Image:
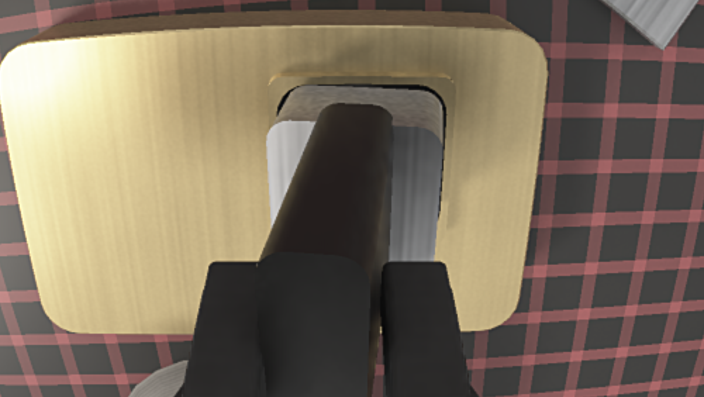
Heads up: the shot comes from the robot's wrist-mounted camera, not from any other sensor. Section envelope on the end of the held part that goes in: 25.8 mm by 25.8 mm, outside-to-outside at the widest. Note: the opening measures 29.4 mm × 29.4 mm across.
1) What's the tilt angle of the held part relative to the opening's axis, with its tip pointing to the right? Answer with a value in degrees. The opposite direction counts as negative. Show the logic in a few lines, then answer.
Tip at (364, 155)
50 mm back along its center line: (319, 345)
If it were straight, that would be at (390, 318)
The difference has a component of 75.2 px to the left
At about 9.09 px/mm, that's 75.2 / 9.09 = 8.3 mm
Its rear end leans asin(8.3 / 50) = 10° that way, so its tip points to the right
Final answer: 10
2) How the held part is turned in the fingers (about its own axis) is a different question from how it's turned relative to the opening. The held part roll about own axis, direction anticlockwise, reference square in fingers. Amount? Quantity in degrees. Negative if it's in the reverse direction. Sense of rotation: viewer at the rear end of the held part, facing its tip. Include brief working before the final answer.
Across its tip, its midline runs from (293, 152) to (435, 160)
Square in the fingers, that would run from (293, 151) to (435, 160)
So it's rolled about 0°
Final answer: 0
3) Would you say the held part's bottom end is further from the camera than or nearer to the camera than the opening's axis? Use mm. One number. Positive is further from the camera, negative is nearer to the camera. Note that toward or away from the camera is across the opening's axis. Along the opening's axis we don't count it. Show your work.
Tip at (364, 155), opening at (361, 164)
Gap along the axis ≈ 2.8 mm
Pushed straight in, it lands at (363, 150)
Its miss has a component of 14.1 px nearer to the camera
Scale that way ≈ 5.29 px/mm
Offset = 14.1 / 5.29 = 2.7 mm
Final answer: -2.7
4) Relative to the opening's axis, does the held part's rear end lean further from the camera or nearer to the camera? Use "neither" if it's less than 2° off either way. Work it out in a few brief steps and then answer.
Tip at (364, 155)
50 mm back along its center line: (319, 345)
If it were straight, that would be at (390, 318)
The difference has a component of 21.3 px further from the camera
At about 7.45 px/mm, that's 21.3 / 7.45 = 2.9 mm
Its rear end leans asin(2.9 / 50) = 3° that way, so its tip points nearer to the camera
Final answer: further
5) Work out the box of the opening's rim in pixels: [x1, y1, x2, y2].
[275, 84, 448, 239]
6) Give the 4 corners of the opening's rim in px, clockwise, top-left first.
(275, 84), (448, 85), (438, 237), (281, 239)
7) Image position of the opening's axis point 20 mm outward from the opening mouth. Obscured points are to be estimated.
(368, 212)
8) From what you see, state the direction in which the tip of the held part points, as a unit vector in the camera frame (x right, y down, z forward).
[0.14, -0.56, 0.82]
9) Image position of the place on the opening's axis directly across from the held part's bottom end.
(362, 170)
